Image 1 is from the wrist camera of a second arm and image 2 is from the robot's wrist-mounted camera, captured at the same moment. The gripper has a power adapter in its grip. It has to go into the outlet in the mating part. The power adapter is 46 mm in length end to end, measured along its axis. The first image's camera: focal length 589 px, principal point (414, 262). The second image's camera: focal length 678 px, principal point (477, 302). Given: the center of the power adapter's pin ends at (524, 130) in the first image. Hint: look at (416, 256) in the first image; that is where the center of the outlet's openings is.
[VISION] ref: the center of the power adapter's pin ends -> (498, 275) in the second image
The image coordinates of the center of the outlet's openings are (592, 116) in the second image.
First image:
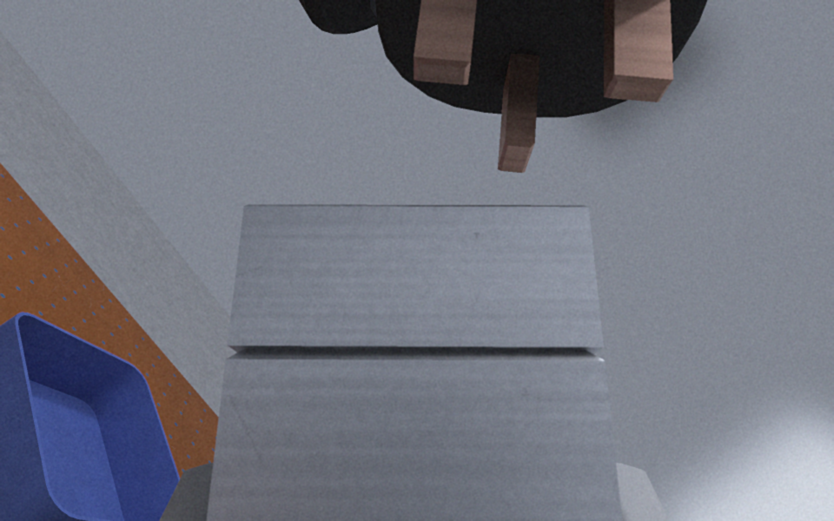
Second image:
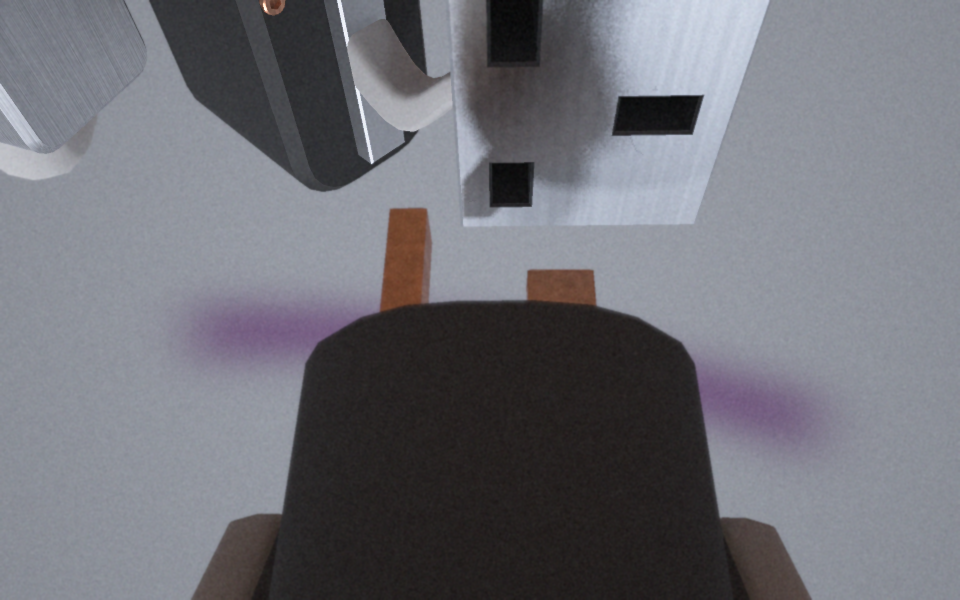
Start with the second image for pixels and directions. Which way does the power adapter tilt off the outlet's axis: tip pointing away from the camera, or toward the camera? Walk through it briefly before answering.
Tip at (498, 275)
30 mm back along its center line: (498, 525)
If it were straight, that would be at (500, 516)
The difference has a component of 11.0 px away from the camera
At about 3.45 px/mm, that's 11.0 / 3.45 = 3.2 mm
Its rear end leans asin(3.2 / 30) = 6° that way, so its tip points toward the camera
=> toward

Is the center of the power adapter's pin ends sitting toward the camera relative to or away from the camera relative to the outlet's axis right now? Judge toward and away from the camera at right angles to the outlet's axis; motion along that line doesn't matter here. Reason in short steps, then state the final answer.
The second image: tip at (498, 275), outlet at (592, 116)
The first image: tip at (524, 130), outlet at (416, 256)
Let g be the gap along the axis, d the offset away from the second image's camera, and s the offset to the right in the second image
s ≈ -12.6 mm
In the second image it looks 16.7 mm out along the axis: 0.63 g + 0.77 d + 0.09 s = 16.7
In the first image it looks 16.2 mm out along the axis: 0.93 g - 0.03 d - 0.36 s = 16.2
Solving: g = 12.9 mm, d = 12.6 mm
=> away

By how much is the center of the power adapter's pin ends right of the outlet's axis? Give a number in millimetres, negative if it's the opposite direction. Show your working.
Tip at (498, 275), outlet at (592, 116)
Gap along the axis ≈ 13.0 mm
Pushed straight in, it lands at (497, 200)
Its miss has a component of 100.4 px left
Scale that way ≈ 7.94 px/mm
Offset = 100.4 / 7.94 = 12.6 mm
=> -12.6

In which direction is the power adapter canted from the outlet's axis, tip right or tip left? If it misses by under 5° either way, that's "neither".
neither
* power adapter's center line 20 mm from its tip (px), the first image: (531, 6)
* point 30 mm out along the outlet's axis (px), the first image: (417, 76)
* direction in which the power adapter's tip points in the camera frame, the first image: [-0.11, 0.93, -0.34]
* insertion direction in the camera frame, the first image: [-0.01, 0.94, -0.35]
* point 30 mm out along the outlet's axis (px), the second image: (622, 326)
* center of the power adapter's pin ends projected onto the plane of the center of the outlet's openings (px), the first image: (530, 222)
